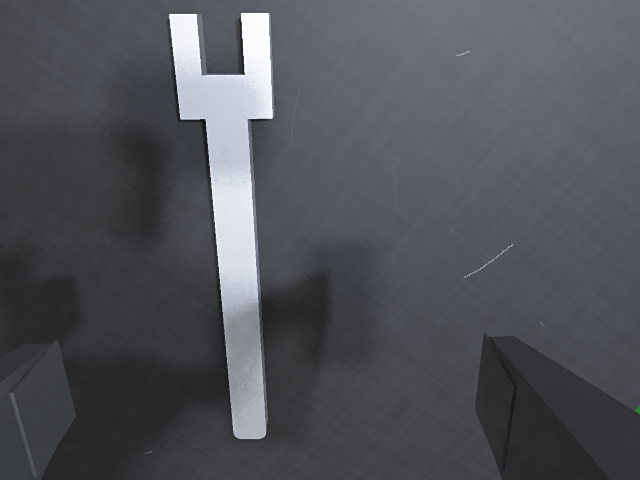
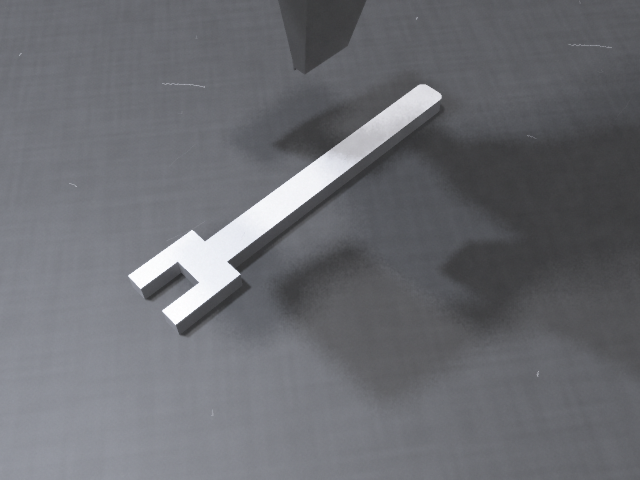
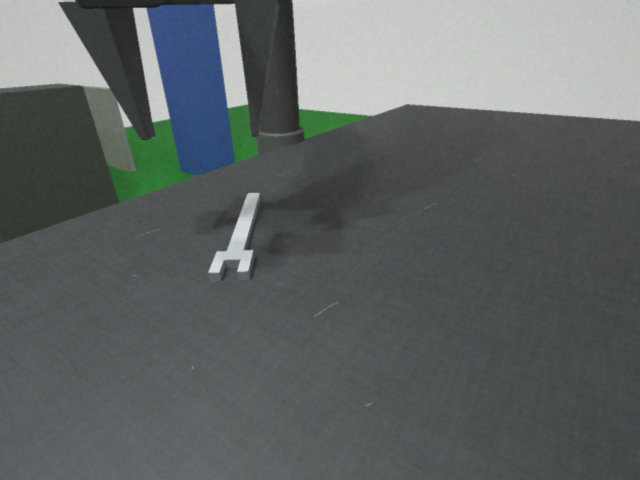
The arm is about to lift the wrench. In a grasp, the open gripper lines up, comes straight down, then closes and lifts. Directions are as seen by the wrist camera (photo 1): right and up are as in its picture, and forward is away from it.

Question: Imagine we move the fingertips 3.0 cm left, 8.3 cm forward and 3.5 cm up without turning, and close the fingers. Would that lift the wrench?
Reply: Yes.

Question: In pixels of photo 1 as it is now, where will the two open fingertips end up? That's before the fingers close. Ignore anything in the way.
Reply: (97, 217) and (322, 213)

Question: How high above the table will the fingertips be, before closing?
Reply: 0.4 cm

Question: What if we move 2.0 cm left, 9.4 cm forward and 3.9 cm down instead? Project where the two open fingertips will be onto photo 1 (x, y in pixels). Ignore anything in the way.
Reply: (135, 415) and (347, 412)

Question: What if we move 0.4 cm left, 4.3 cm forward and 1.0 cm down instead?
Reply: (129, 374) and (417, 370)
